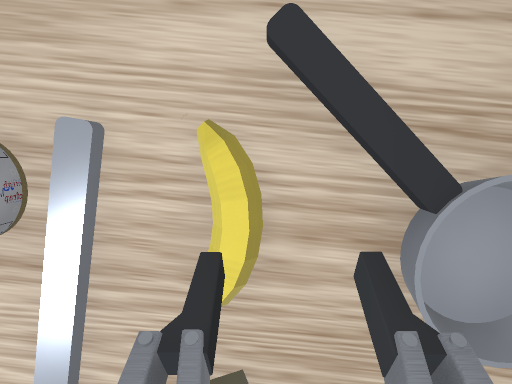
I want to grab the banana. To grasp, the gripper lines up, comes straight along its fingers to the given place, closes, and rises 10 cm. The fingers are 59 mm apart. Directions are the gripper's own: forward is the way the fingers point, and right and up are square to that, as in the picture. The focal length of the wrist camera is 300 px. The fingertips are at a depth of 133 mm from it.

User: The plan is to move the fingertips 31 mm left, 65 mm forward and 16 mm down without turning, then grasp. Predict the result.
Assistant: It's held firmly, and lifts cleanly.

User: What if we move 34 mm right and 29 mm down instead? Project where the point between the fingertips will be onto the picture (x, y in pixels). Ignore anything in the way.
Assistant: [355, 302]

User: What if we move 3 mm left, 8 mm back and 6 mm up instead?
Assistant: [283, 271]
